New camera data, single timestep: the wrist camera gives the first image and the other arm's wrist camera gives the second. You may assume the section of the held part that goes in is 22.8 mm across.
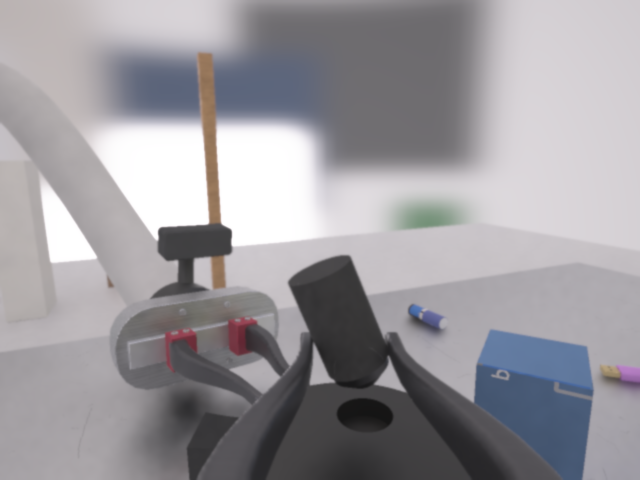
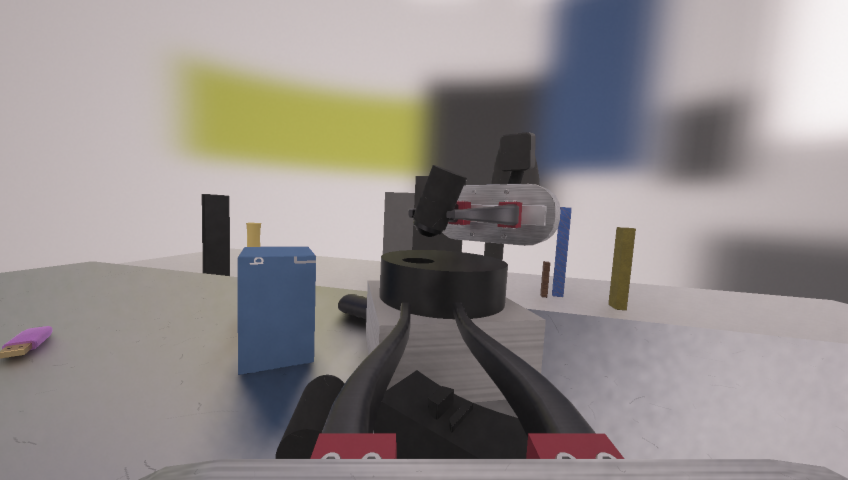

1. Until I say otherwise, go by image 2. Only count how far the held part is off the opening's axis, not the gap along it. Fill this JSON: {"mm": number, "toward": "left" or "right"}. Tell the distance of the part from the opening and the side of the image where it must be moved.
{"mm": 4, "toward": "left"}
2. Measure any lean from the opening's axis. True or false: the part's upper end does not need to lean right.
true
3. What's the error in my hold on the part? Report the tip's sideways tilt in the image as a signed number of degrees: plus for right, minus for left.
-18°
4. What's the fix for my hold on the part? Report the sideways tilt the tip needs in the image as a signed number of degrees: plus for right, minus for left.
18°
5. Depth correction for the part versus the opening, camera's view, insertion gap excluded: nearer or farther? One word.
nearer
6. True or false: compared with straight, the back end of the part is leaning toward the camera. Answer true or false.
true
